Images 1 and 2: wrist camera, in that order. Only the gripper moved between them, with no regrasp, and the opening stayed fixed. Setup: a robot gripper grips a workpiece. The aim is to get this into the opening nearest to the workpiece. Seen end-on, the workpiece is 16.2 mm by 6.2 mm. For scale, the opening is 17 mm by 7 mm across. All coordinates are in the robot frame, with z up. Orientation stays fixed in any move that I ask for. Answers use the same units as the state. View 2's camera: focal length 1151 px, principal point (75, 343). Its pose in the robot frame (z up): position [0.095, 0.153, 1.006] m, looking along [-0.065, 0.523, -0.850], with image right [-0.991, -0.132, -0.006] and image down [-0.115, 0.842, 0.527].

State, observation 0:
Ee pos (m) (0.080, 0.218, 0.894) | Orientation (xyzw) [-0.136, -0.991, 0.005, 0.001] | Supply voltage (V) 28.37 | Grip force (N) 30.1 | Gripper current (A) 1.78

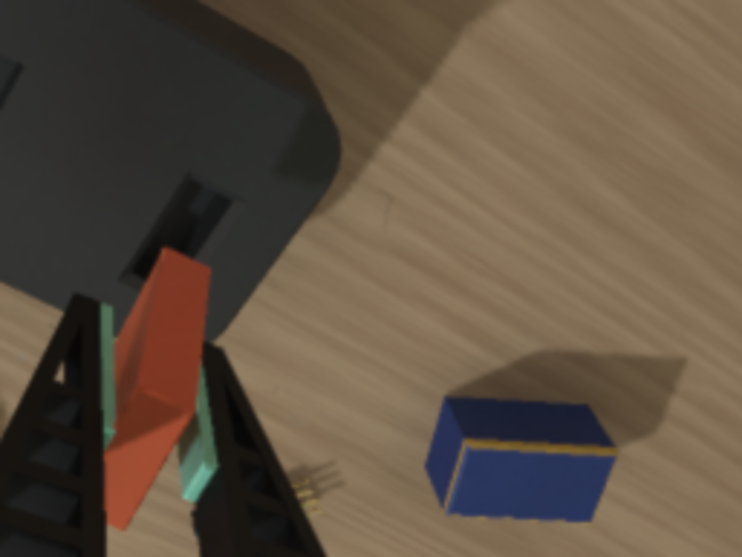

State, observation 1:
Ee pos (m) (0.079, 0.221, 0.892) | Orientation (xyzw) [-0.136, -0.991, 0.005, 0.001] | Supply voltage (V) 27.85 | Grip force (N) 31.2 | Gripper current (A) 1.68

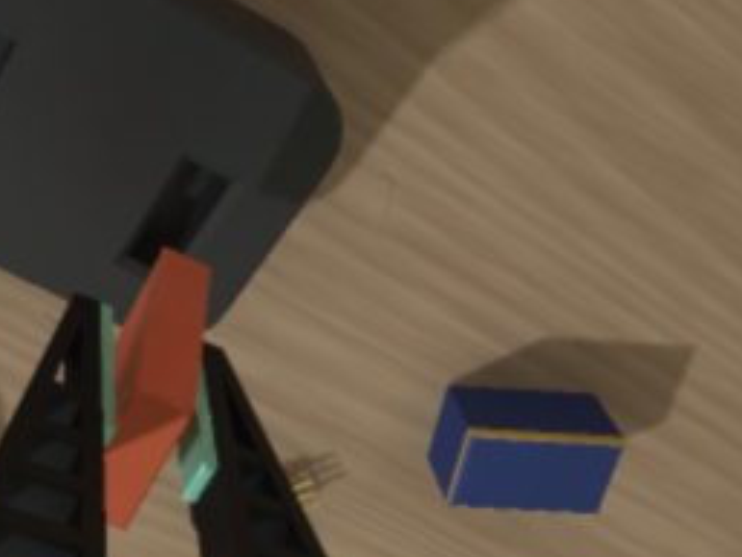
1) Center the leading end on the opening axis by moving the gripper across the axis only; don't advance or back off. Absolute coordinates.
(0.076, 0.218, 0.892)
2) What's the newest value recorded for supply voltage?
27.85 V
